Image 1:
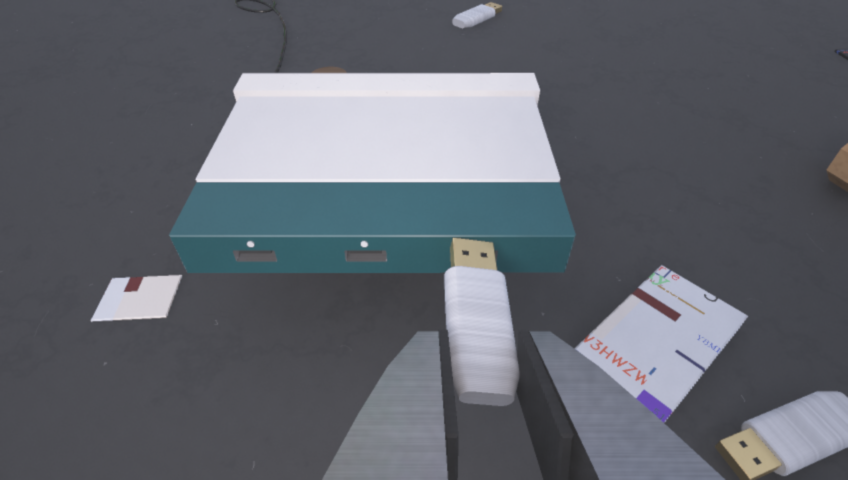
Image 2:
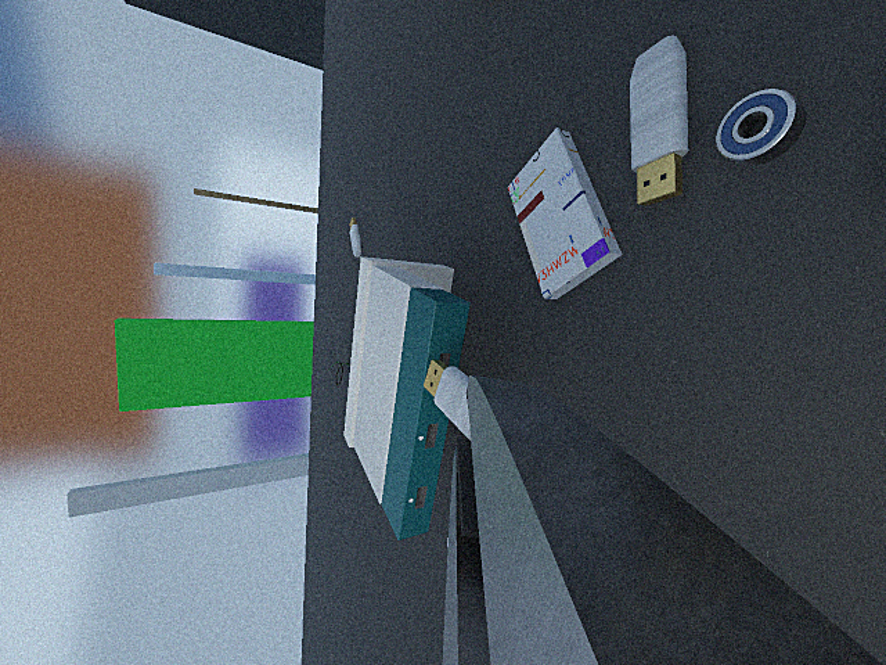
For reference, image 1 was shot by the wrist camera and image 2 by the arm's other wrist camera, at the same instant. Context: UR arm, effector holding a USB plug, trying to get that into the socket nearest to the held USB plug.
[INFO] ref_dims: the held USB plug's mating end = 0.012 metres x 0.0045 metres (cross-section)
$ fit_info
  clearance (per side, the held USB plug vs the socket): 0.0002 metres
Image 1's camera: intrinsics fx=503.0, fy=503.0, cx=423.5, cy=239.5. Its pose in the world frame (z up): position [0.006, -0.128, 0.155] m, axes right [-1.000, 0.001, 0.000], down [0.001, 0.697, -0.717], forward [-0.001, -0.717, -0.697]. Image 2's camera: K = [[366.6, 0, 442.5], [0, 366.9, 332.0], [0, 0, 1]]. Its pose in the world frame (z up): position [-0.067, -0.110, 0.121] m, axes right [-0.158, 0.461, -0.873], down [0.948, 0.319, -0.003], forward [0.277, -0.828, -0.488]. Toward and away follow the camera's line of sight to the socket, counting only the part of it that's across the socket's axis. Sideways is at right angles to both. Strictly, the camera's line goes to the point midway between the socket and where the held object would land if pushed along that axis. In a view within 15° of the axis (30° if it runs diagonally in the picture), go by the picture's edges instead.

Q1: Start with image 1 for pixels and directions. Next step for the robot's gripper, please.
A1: Roll the USB plug 10° counterclockwise, as seen from its rear end. Move the USB plug 1.2 mm right and 5.7 mm farther from the camera. Then guide it straight in.
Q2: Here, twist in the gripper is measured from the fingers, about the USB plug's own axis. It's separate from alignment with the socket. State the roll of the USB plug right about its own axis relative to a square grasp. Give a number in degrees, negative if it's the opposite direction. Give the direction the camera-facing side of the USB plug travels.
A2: 10
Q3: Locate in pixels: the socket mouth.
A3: [476, 256]
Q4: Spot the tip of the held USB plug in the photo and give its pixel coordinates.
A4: [471, 245]
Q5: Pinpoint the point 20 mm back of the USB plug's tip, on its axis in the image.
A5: [476, 299]
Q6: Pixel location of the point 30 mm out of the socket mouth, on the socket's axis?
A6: [485, 339]
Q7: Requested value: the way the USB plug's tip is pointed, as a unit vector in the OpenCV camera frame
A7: [0.00, -0.71, 0.71]
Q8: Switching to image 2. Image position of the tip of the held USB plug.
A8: [431, 373]
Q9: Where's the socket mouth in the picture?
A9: [443, 367]
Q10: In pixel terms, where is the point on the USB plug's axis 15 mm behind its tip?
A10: [449, 389]
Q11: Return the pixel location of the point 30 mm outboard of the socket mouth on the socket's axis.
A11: [482, 401]
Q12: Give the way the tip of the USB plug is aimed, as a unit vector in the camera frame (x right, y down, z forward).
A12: [-0.47, -0.32, 0.82]
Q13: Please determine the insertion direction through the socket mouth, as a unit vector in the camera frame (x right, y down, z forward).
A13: [-0.46, -0.32, 0.83]
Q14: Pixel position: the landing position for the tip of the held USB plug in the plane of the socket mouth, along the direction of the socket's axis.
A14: [430, 372]
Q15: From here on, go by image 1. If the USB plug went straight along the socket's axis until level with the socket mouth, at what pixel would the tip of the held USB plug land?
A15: [471, 242]
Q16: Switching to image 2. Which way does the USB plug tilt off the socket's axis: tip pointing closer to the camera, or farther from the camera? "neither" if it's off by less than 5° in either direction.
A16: neither
